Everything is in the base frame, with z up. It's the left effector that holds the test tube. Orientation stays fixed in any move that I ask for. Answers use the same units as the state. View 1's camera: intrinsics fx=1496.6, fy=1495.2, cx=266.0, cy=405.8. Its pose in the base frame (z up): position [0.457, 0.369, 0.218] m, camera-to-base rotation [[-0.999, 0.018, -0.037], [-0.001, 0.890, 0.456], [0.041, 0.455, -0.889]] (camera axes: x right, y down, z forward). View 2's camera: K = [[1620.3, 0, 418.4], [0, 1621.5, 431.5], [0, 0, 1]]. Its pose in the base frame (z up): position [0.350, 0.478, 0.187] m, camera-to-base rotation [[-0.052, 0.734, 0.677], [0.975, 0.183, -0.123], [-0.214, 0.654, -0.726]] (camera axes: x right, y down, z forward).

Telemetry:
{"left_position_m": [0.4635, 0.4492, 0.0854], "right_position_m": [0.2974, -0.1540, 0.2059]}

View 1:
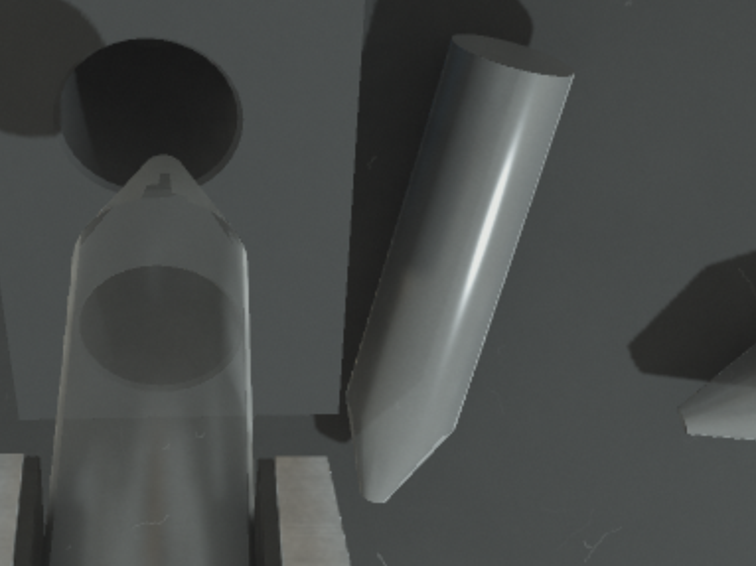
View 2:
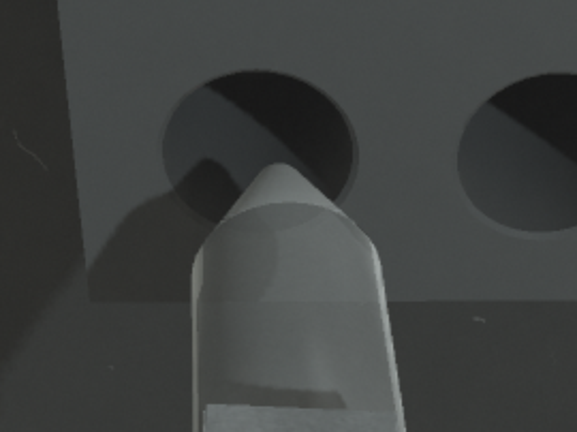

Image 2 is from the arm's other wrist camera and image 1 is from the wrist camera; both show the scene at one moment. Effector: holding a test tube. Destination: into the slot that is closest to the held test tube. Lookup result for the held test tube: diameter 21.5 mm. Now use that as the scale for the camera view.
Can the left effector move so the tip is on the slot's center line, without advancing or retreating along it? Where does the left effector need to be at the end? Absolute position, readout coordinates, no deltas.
[0.4655, 0.4468, 0.0861]
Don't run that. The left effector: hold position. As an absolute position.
[0.4635, 0.4492, 0.0854]
